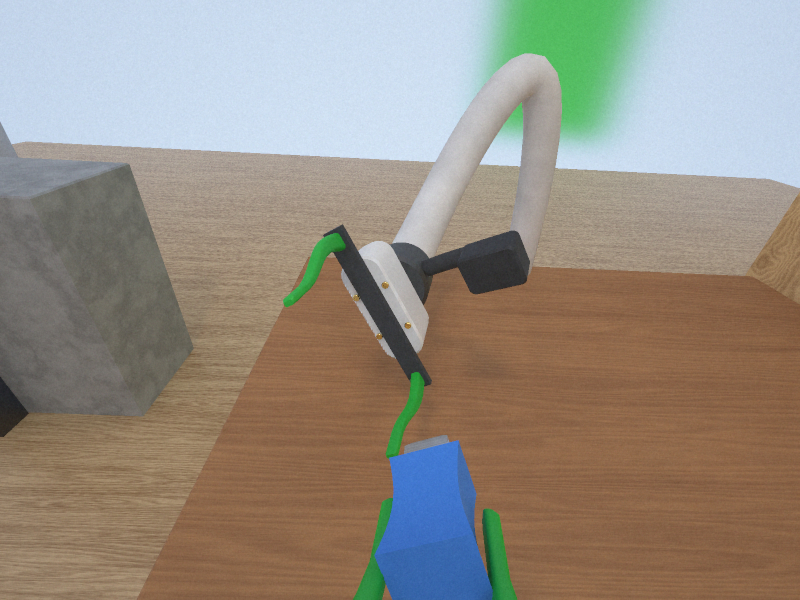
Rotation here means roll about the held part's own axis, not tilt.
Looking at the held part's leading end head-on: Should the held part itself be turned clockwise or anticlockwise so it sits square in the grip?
Anticlockwise
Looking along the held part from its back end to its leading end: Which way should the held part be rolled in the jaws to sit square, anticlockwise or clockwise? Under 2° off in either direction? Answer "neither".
Clockwise
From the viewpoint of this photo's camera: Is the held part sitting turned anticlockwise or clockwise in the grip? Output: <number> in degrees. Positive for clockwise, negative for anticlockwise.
-20
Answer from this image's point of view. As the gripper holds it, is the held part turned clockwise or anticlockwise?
Anticlockwise
